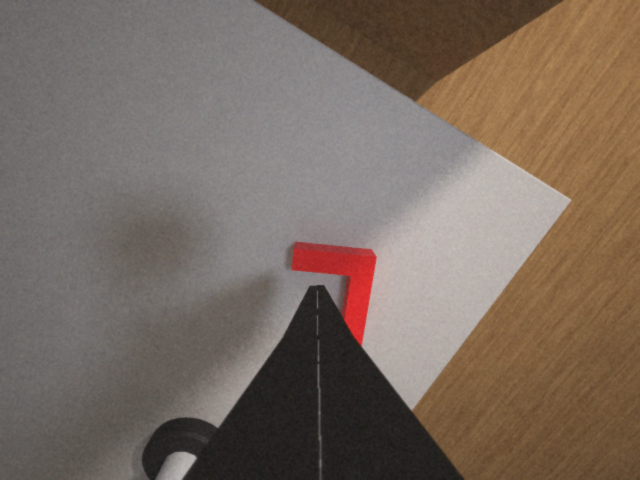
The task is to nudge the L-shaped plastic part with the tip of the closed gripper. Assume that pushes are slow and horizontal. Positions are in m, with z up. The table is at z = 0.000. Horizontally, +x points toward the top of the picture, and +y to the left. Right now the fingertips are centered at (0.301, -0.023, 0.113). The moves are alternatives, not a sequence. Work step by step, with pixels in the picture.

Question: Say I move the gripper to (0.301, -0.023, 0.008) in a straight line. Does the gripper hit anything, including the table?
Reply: Path of the gripper's tip: (317, 297) to (316, 244)
Height above the table: 0.113 m to 0.008 m
After 0.091 m, a finger hits the L-shaped plastic part at (320, 251).
Answer: Yes

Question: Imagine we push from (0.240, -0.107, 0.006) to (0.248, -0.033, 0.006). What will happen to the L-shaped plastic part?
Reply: Center of mass: (344, 283)
Path: (402, 304) to (326, 297)
Looking along the push, its line passes 0.018 m left of the center of mass.
Pushing on the left turns it clockwise.
Answer: It slides, and turns clockwise by about 30° (seen from above).

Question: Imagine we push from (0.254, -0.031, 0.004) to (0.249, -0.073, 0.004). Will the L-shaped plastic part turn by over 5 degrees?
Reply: Center of mass: (344, 283)
Path: (324, 291) to (367, 295)
Looking along the push, its line passes 0.013 m right of the center of mass.
Pushing on the right turns it counterclockwise.
Answer: Yes.
